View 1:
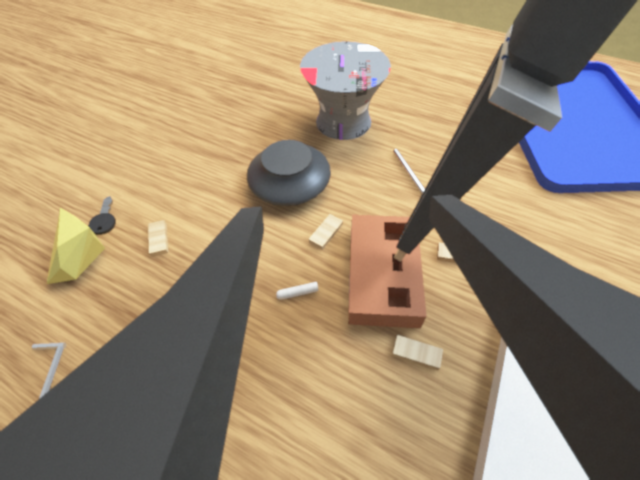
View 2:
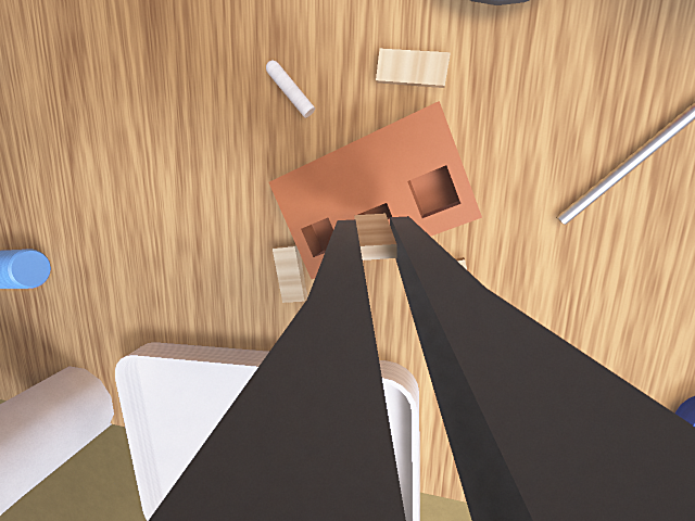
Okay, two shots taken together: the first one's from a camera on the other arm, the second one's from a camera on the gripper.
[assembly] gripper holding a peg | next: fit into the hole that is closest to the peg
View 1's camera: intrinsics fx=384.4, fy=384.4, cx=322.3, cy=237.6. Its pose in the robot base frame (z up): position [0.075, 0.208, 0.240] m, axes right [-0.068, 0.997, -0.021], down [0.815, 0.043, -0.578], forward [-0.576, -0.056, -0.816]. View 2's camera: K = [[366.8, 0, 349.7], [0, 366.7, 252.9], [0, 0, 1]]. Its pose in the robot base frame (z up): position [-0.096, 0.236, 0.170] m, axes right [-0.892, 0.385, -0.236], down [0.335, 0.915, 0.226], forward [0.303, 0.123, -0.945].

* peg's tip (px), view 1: (399, 253)
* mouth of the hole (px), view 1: (397, 262)
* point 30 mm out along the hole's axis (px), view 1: (404, 236)
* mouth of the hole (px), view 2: (374, 216)
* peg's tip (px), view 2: (370, 220)
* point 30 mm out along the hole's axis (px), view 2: (359, 227)
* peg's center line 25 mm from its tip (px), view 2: (376, 247)
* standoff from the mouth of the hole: 10.5 mm
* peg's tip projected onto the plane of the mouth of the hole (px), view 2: (374, 216)
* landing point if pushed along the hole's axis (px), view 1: (397, 262)
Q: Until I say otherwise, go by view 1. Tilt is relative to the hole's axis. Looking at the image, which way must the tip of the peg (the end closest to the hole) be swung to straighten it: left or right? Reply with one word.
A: right
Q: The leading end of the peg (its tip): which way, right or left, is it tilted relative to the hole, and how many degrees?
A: Left, 15°
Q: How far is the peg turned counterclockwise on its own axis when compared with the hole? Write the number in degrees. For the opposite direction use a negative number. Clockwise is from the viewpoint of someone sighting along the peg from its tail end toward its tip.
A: -22
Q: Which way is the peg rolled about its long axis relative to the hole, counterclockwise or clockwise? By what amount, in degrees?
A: clockwise, 22 degrees
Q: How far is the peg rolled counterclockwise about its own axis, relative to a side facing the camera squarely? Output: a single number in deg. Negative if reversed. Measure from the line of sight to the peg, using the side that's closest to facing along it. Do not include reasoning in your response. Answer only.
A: 8
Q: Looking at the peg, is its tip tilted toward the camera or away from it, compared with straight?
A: toward
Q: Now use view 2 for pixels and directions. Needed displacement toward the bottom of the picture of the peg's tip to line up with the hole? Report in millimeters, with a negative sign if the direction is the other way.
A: -0.2
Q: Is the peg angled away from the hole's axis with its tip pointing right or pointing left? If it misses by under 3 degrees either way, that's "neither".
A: left
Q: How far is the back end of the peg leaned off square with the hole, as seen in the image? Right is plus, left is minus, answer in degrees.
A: 16°
